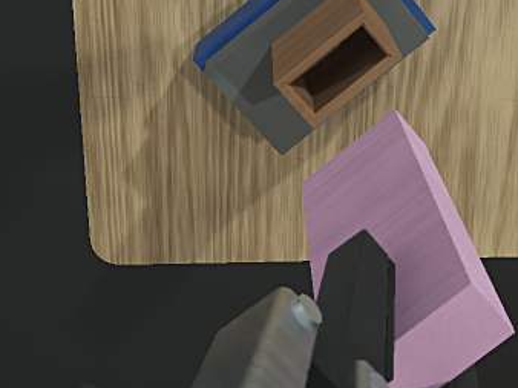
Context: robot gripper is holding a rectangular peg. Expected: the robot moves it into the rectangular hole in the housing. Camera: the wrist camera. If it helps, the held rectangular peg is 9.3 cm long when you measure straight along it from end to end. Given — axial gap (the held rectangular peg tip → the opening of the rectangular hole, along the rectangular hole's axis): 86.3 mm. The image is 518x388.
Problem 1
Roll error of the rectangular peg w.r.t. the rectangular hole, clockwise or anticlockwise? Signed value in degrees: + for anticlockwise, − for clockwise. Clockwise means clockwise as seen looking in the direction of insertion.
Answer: 0
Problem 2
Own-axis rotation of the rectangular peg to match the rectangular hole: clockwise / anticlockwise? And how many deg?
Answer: 0°
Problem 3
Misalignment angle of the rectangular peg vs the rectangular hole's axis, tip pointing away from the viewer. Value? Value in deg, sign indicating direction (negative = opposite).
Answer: 0
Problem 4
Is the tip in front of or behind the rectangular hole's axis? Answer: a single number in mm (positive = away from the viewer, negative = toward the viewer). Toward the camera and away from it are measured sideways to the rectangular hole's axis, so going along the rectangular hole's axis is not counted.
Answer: 0
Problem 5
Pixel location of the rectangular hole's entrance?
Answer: (338, 71)
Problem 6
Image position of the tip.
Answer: (362, 163)
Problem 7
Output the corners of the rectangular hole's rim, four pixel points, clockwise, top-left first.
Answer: (289, 85), (362, 26), (387, 56), (315, 114)
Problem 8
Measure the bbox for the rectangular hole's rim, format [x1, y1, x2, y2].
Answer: [289, 26, 387, 114]
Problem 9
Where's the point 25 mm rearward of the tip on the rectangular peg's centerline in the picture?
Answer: (374, 201)
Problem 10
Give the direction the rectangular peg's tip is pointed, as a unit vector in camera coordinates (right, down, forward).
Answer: [-0.14, -0.35, 0.92]
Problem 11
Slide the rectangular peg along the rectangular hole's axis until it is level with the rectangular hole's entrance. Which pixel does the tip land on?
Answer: (337, 70)
